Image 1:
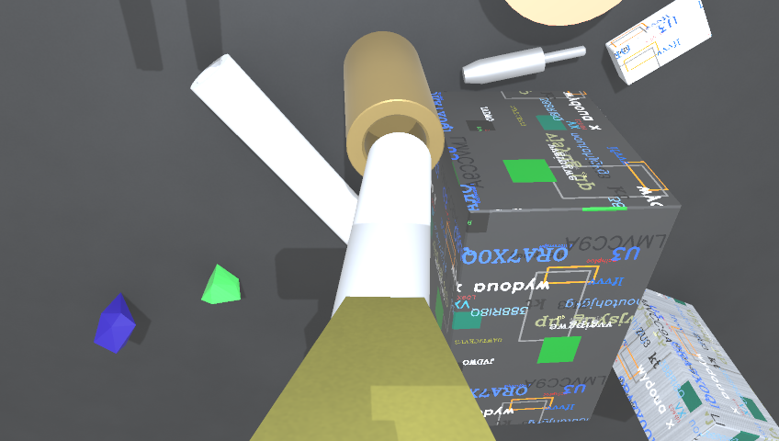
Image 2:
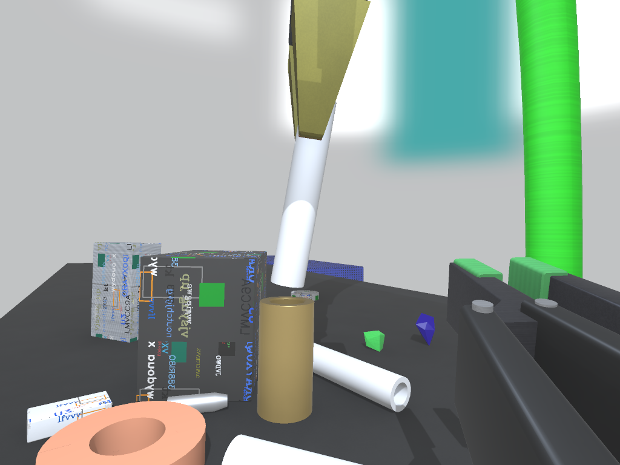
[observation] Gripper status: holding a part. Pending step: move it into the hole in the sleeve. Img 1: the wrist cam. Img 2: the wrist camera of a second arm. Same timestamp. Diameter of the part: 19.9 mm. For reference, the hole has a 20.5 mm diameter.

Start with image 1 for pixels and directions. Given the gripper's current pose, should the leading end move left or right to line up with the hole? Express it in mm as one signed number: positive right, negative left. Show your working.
Leading end at (399, 161), hole at (395, 145)
Gap along the axis ≈ 10.3 mm
Pushed straight in, it lands at (396, 145)
Its miss has a component of 0.5 px right
Scale that way ≈ 3.07 px/mm
Offset = 0.5 / 3.07 = 0.2 mm
Answer: -0.2
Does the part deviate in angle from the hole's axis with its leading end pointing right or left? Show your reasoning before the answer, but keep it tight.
Leading end at (399, 161)
50 mm back along its center line: (387, 258)
If it were straight, that would be at (419, 270)
The difference has a component of 28.4 px left
At about 4.2 px/mm, that's 28.4 / 4.2 = 6.8 mm
Its back end leans asin(6.8 / 50) = 8° that way, so its leading end points right
Answer: right
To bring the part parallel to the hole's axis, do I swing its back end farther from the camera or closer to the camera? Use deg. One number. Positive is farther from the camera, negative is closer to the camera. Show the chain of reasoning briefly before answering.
Leading end at (399, 161)
50 mm back along its center line: (387, 258)
If it were straight, that would be at (419, 270)
The difference has a component of 15.2 px closer to the camera
At about 3.12 px/mm, that's 15.2 / 3.12 = 4.9 mm
Its back end leans asin(4.9 / 50) = 6° that way, so its leading end points farther from the camera
Answer: 6
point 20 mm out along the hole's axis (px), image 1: (401, 178)
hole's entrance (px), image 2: (287, 300)
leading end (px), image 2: (287, 283)
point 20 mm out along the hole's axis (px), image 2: (287, 266)
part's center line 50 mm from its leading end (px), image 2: (302, 199)
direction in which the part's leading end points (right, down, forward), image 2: [-0.18, 0.98, 0.04]
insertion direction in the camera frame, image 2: [-0.02, 1.00, -0.02]
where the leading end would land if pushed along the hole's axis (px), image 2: (286, 300)
